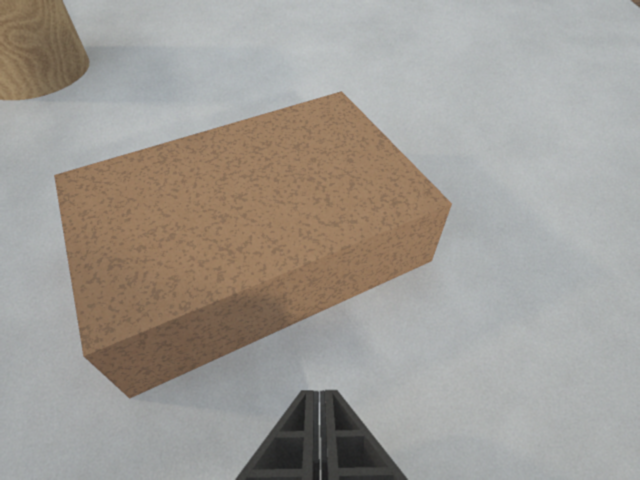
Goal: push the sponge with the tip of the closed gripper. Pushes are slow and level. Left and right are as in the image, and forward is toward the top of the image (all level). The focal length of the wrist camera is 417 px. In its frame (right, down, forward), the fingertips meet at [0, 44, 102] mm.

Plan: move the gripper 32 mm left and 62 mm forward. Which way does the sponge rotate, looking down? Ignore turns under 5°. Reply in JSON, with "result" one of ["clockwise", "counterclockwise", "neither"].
{"result": "clockwise"}

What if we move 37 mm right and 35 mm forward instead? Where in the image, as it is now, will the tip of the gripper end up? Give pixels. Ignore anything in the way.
[443, 295]

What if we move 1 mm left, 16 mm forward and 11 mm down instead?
[316, 374]
